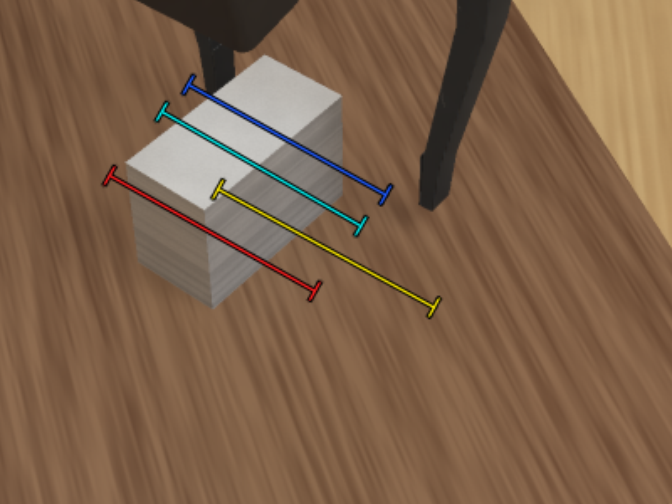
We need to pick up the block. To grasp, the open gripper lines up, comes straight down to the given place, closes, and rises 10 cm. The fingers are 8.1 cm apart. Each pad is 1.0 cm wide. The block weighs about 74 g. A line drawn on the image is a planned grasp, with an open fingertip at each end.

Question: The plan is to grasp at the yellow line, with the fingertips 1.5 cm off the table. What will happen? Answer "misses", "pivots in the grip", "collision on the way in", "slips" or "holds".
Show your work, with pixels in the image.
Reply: Open fingertips: (218, 189) and (434, 307)
Way in: a finger hits the block at (201, 132).
Answer: collision on the way in
